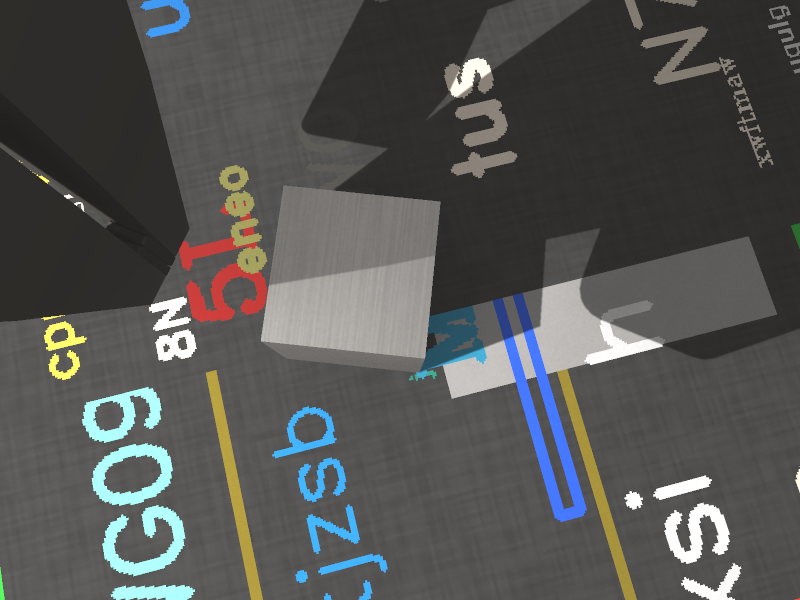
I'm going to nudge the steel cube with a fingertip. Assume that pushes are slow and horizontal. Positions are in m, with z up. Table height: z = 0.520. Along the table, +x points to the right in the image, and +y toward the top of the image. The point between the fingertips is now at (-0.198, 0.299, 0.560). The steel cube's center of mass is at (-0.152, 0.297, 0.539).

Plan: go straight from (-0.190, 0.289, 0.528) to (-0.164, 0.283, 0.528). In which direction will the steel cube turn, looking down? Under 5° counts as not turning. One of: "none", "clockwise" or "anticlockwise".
anticlockwise
